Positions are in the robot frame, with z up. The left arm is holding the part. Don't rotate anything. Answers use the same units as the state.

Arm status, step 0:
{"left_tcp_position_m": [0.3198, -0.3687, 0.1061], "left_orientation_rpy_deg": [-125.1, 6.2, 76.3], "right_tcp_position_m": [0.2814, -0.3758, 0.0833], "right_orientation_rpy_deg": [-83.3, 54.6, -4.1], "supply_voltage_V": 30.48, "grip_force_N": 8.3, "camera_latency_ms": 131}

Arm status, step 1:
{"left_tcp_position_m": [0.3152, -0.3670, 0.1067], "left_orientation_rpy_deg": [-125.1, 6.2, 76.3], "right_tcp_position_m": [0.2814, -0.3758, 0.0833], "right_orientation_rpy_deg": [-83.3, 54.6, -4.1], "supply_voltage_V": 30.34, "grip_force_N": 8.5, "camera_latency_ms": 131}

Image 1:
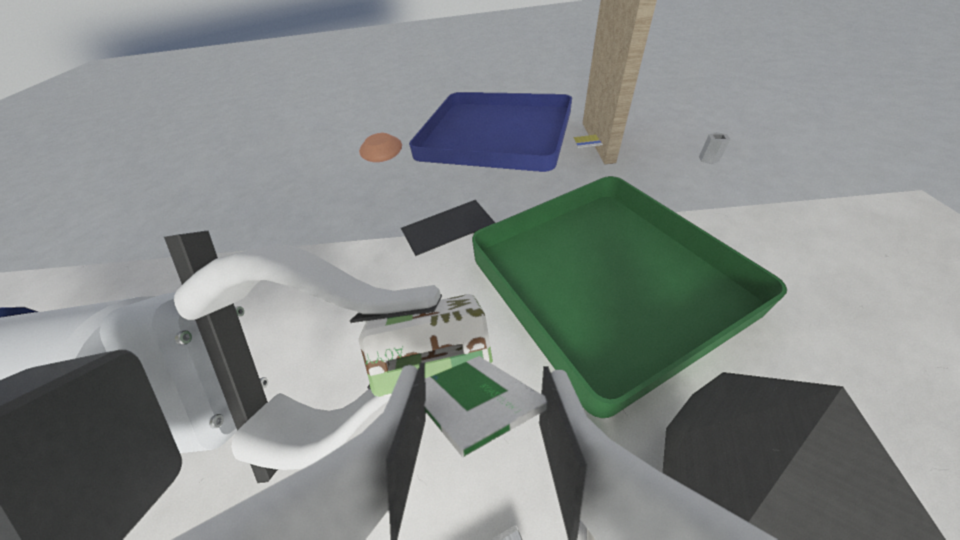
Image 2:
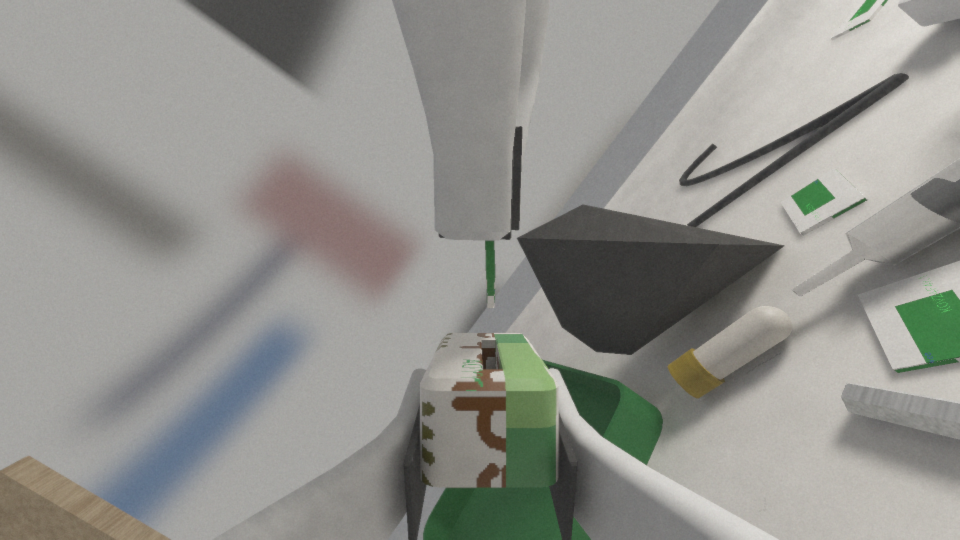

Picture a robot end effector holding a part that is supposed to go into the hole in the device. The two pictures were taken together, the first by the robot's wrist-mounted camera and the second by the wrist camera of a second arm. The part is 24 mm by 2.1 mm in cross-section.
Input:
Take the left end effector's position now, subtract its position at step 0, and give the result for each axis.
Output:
[-0.0046, 0.0017, 0.0006]

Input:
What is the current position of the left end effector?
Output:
[0.3152, -0.3670, 0.1067]
